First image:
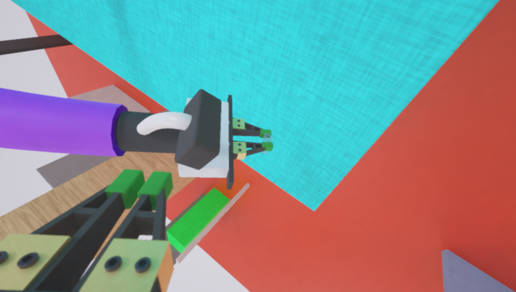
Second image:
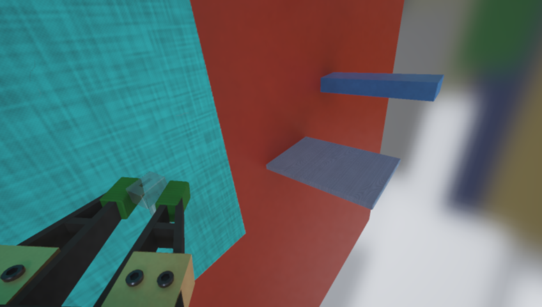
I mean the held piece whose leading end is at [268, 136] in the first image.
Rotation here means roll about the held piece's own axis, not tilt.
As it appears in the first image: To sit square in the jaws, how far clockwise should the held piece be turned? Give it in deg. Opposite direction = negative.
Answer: -25.1
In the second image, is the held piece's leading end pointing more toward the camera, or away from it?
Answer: Toward
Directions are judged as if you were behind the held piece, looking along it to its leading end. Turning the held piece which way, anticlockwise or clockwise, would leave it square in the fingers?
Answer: Clockwise
